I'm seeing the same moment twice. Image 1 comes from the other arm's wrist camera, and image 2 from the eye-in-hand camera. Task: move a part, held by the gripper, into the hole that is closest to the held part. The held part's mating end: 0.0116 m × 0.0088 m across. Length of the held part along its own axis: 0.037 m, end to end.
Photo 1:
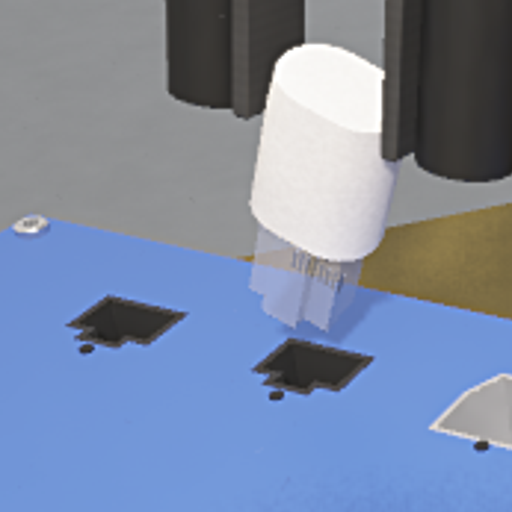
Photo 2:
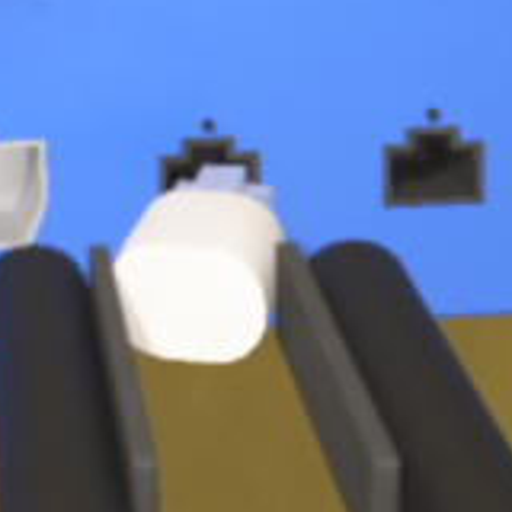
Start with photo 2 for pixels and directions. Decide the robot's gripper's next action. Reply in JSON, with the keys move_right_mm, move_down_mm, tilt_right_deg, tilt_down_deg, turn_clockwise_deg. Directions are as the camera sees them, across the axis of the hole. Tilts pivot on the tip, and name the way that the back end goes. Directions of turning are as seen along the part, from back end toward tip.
{"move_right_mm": 1.3, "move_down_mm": 1.2, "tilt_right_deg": 24, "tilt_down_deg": 5, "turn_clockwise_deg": 2}
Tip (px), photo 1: [301, 296]
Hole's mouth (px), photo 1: [313, 364]
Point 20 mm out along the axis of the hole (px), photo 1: [289, 237]
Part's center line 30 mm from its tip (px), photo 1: [334, 133]
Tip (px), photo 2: [227, 208]
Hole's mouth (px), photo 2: [209, 185]
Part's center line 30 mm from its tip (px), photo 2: [194, 280]
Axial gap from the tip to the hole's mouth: 12.0 mm
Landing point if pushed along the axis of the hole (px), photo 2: [200, 176]
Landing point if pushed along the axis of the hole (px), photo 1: [315, 371]
